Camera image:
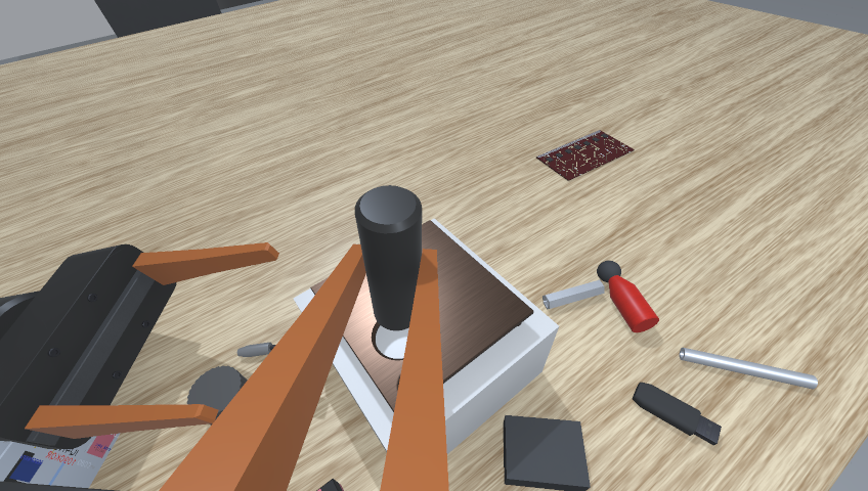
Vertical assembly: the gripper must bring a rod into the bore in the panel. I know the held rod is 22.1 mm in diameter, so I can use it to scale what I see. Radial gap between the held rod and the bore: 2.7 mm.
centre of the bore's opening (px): (399, 333)
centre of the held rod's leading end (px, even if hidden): (397, 311)
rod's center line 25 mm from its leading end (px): (395, 281)
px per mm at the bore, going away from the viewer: 1.6
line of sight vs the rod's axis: 30°
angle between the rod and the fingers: 66°
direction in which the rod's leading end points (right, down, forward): [-0.03, 0.63, 0.78]
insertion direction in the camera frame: [0.06, 0.66, 0.75]
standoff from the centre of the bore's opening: 30.2 mm
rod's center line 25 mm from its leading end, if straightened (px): (390, 278)
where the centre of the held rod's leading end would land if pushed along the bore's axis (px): (405, 342)
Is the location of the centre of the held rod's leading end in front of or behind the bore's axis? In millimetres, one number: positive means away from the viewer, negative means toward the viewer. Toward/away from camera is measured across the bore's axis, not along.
-6.0
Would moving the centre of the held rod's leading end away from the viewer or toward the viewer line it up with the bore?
away
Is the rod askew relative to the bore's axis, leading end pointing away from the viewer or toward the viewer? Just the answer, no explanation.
away
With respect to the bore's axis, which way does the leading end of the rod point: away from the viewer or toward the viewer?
away
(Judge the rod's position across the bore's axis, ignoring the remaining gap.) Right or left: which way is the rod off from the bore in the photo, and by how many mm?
Right, 1.5 mm
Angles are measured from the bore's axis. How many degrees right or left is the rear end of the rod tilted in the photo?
4° right.
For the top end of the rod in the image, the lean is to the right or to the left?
right
